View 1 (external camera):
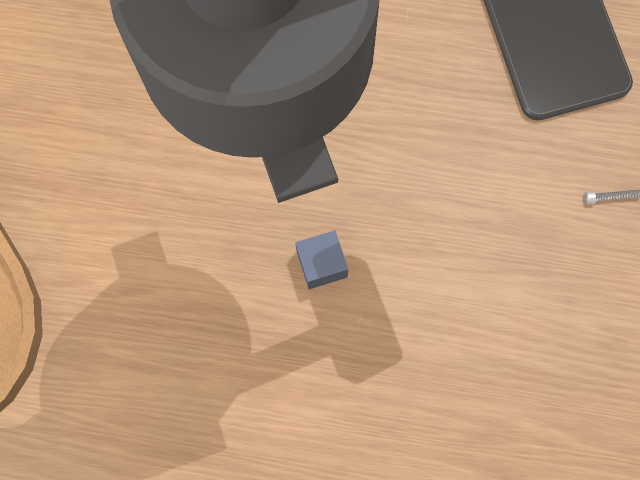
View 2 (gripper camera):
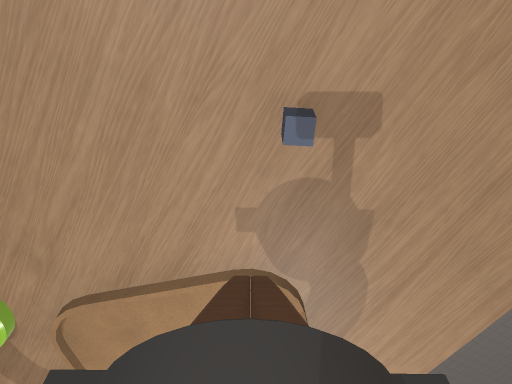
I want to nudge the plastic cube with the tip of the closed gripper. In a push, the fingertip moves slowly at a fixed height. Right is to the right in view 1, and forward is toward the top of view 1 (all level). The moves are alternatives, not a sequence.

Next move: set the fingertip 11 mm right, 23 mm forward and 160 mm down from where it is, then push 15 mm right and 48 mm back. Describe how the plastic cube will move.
It slides, and turns clockwise by about 35° (seen from above).

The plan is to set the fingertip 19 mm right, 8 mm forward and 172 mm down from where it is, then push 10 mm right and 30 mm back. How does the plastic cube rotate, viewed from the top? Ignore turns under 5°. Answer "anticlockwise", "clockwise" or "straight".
clockwise

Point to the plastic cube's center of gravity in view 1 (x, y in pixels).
(321, 260)
